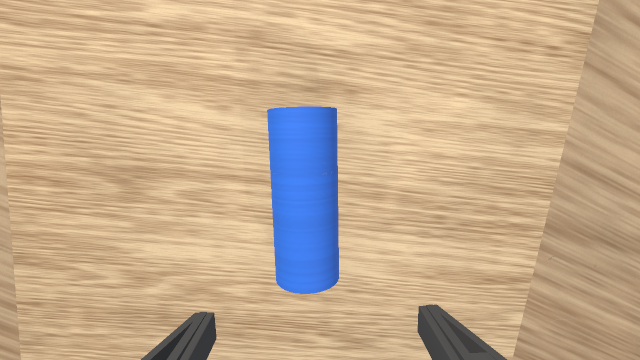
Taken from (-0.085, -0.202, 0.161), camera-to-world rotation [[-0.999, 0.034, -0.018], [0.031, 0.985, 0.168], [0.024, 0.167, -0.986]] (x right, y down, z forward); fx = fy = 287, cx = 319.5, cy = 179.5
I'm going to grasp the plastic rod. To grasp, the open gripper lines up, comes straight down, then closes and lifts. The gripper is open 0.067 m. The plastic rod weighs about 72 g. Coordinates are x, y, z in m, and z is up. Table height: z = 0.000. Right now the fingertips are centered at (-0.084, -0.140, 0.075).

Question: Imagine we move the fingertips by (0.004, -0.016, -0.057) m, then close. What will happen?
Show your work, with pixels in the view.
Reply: Open fingertips: (242, 223) and (370, 220)
Their height above the table: 0.018 m
Way in: clear.
The fingers overlap it by 0.016 m from their tips.
Width at the pads: 0.033 m
Once gripped, the pads press on it about 5° from head-on.
Weight: about 72 g
Center of mass: (305, 197), 0.013 m horizontally from the middle of where it's gripped
The pads can hold that.
Answer: It's held firmly, and lifts cleanly.

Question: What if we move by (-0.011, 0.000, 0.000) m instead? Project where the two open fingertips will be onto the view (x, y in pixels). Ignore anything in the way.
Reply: (249, 323) and (450, 316)

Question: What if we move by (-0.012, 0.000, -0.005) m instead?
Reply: (256, 314) and (447, 308)
